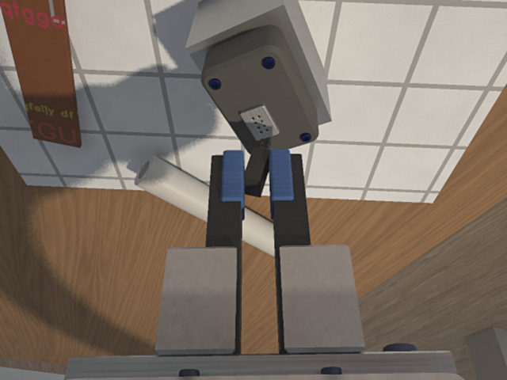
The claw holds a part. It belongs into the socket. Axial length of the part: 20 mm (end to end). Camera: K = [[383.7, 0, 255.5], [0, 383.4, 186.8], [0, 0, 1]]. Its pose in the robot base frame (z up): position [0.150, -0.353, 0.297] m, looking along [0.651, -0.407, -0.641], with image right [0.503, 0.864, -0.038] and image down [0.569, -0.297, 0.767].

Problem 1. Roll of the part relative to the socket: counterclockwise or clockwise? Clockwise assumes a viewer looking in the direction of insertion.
Clockwise
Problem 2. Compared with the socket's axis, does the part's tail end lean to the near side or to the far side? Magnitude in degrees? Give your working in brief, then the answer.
If it were straight, the part would be seen about 44° from end-on
It's seen about 50° from end-on
Its tail end leans 50 - 44 = 6° to the far side, so its tip points to the near side
=> 6° to the far side
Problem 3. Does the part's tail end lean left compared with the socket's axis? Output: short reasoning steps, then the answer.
Tip at [265, 146]
10 mm back along its center line: [258, 166]
If it were straight, that would be at [265, 165]
The difference has a component of 6.1 px left
At about 2.75 px/mm, that's 6.1 / 2.75 = 2.2 mm
Its tail end leans asin(2.2 / 10) = 13° that way, so its tip points right
=> Yes
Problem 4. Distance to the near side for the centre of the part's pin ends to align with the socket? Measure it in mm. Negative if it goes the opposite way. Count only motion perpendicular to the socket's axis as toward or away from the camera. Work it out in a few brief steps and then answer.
Tip at [265, 146], socket at [260, 124]
Gap along the axis ≈ 10.0 mm
Pushed straight in, it lands at [266, 129]
Its miss has a component of 4.0 px to the far side
Scale that way ≈ 1.93 px/mm
Offset = 4.0 / 1.93 = 2.1 mm
=> 2.1
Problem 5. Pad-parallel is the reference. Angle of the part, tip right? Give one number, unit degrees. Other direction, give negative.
16
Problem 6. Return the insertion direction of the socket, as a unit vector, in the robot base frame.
[0.00, 0.00, -1.00]
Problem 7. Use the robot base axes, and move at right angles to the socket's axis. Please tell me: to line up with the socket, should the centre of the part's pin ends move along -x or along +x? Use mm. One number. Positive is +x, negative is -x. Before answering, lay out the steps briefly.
Move right ≈ -2.5 mm, along [0.52, 0.86, 0.00]
Move to the far side ≈ -2.1 mm, along [0.86, -0.52, 0.00]
x: -2.5 × 0.52 + -2.1 × 0.86 = -3.1 mm
=> -3.1
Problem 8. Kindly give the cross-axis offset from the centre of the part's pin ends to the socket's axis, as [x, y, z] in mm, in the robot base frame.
[-3.1, -1.1, 0.0]
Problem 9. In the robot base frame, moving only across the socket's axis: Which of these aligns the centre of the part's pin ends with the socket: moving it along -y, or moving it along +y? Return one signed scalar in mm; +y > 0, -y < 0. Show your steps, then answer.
Move right ≈ -2.5 mm, along [0.52, 0.86, 0.00]
Move to the far side ≈ -2.1 mm, along [0.86, -0.52, 0.00]
y: -2.5 × 0.86 + -2.1 × -0.52 = -1.1 mm
=> -1.1
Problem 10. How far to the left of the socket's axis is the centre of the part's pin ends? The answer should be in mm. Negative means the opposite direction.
-2.5
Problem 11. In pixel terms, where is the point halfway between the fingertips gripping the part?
[256, 162]
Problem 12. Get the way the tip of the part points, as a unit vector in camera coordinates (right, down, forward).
[0.26, -0.79, 0.55]
